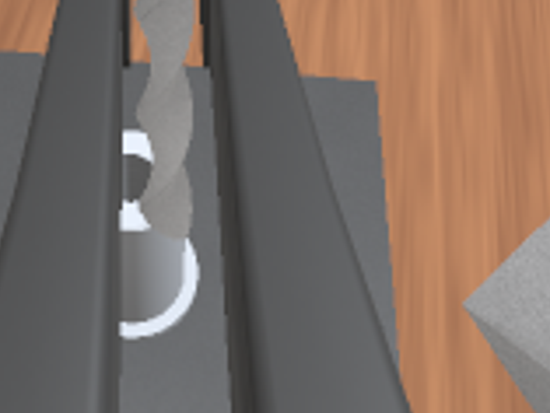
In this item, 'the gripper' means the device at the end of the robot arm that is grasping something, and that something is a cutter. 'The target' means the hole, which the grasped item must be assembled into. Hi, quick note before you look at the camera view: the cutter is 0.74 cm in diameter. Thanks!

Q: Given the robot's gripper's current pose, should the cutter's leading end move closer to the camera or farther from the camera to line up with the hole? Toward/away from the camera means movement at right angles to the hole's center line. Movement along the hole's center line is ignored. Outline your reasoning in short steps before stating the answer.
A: Lower end at [164, 222], hole at [130, 177]
Gap along the axis ≈ 3.5 mm
Pushed straight in, it lands at [164, 238]
Its miss has a component of 61.2 px closer to the camera
Scale that way ≈ 6.6 px/mm
Offset = 61.2 / 6.6 = 9.3 mm
=> farther
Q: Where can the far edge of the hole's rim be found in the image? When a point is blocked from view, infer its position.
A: [130, 153]
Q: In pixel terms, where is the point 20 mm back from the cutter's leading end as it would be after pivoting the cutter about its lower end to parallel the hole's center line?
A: [164, 126]
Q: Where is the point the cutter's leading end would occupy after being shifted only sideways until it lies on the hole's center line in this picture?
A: [129, 162]
